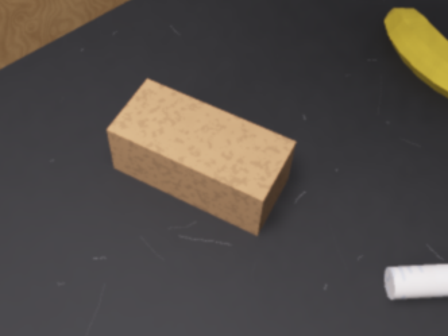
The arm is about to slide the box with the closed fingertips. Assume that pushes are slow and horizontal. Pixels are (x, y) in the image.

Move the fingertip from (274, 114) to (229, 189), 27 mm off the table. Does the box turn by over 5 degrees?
Yes
